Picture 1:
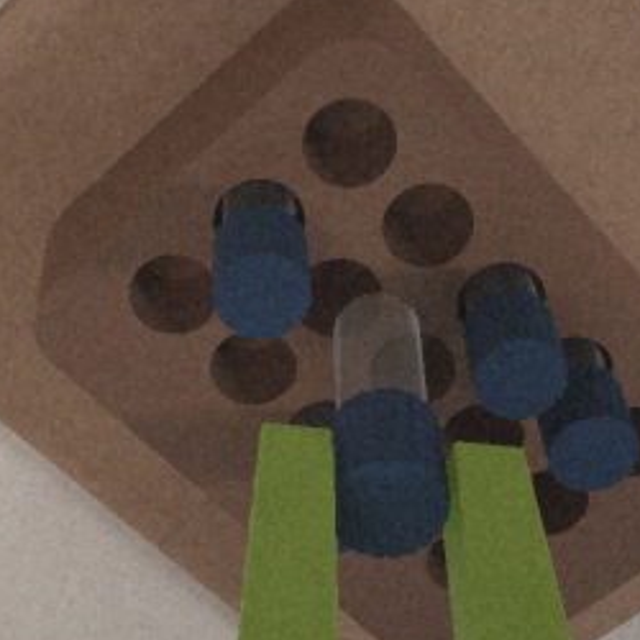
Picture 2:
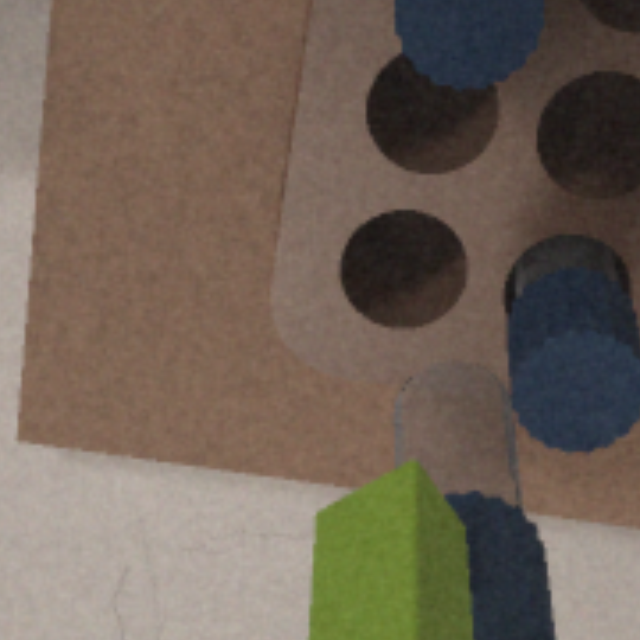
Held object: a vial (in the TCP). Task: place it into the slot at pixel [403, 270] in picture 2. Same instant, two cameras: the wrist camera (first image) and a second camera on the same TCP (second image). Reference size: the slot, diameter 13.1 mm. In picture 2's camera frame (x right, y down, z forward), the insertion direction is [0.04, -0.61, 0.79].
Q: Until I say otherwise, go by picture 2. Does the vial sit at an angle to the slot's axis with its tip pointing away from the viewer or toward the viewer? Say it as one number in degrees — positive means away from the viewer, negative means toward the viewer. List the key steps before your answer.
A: If it were straight, the vial would be seen about 28° from end-on
It's seen about 30° from end-on
Its back end leans 30 - 28 = 2° away from the viewer, so its tip points toward the viewer
Final answer: -2
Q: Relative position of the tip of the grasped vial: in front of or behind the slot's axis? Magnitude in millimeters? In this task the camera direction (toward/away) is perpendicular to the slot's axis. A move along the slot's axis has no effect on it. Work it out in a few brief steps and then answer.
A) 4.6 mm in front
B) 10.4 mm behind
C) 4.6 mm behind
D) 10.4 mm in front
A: Picture 2: tip at (452, 408), slot at (403, 270)
Picture 1: tip at (376, 327), slot at (349, 144)
Let g be the gap along the axis, d the offset away from picture 2's camera, and s the offset to the right in picture 2
s ≈ 4.3 mm
In picture 2 it looks 11.9 mm out along the axis: 0.42 g + 0.91 d - 0.02 s = 11.9
In picture 1 it looks 21.9 mm out along the axis: 0.42 g - 0.65 d + 0.64 s = 21.9
Solving: g = 38.5 mm, d = -4.6 mm
Final answer: A
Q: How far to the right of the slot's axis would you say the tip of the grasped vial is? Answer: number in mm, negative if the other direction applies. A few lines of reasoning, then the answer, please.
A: Tip at (452, 408), slot at (403, 270)
Gap along the axis ≈ 38.6 mm
Pushed straight in, it lands at (446, 225)
Its miss has a component of 43.1 px to the right
Scale that way ≈ 9.94 px/mm
Offset = 43.1 / 9.94 = 4.3 mm
Final answer: +4.3
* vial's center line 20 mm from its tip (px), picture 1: (382, 416)
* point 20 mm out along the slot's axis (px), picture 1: (358, 210)
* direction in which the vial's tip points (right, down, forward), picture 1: [0.02, -0.63, 0.77]
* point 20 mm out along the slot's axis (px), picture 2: (404, 360)
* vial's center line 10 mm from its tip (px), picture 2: (457, 468)
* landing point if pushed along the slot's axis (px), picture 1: (356, 186)
